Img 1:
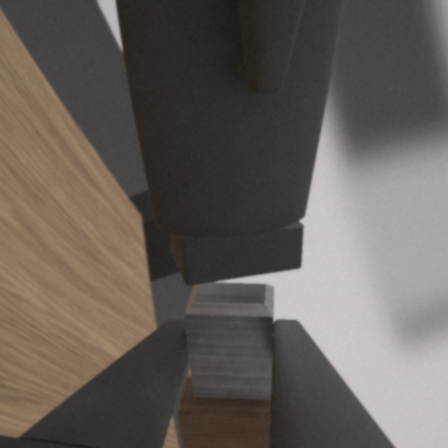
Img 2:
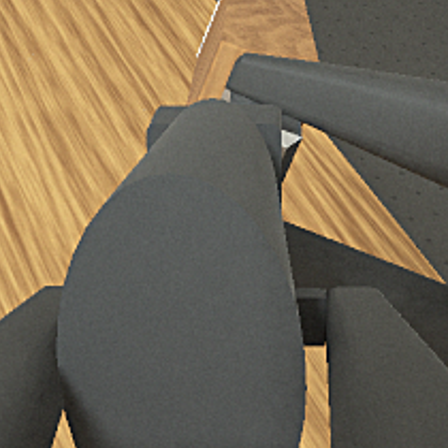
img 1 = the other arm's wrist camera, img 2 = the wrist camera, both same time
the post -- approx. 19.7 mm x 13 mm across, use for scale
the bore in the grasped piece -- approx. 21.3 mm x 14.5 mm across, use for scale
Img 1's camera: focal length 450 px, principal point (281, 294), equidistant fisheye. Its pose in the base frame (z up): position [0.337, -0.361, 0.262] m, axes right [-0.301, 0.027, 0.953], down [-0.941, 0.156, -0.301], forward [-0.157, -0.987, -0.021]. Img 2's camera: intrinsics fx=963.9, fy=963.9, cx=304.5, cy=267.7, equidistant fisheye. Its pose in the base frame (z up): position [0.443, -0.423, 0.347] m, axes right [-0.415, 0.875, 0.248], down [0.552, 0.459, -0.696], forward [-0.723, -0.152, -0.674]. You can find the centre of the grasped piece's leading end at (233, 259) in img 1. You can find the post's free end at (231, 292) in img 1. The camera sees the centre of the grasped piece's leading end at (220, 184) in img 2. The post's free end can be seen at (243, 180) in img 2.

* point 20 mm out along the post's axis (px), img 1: (229, 210)
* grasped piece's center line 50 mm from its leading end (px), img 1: (234, 32)
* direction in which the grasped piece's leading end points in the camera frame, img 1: [-0.03, 0.87, 0.49]
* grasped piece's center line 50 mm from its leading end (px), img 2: (188, 346)
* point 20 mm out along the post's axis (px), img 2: (241, 230)
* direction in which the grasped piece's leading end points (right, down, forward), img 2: [-0.01, -0.44, 0.90]
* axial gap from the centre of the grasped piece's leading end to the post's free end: 6.4 mm
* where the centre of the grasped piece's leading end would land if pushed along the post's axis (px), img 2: (221, 170)
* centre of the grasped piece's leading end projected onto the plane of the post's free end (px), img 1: (234, 283)
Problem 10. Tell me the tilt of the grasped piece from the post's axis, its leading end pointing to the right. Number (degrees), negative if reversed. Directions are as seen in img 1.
0
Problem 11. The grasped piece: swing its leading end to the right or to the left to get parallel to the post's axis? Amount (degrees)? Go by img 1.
0 degrees
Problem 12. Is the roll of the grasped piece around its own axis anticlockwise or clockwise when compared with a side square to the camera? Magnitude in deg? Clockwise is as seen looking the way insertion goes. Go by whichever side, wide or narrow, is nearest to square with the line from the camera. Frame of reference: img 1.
anticlockwise, 16 degrees
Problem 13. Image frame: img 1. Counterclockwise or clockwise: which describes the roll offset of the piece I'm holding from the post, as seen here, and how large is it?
Counterclockwise, 22°.
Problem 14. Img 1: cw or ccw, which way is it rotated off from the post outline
ccw
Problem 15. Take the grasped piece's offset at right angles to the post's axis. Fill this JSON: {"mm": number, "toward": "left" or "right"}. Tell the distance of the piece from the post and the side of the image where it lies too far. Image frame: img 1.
{"mm": 0.8, "toward": "right"}
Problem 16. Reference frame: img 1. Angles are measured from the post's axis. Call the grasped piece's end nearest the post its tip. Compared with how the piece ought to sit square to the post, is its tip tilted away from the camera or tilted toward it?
Toward it
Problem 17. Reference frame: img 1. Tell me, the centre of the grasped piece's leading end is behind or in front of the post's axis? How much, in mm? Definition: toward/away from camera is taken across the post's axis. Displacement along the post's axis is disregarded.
behind, 4.0 mm
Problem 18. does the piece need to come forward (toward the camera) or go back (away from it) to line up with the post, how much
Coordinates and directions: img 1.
forward, 4.0 mm
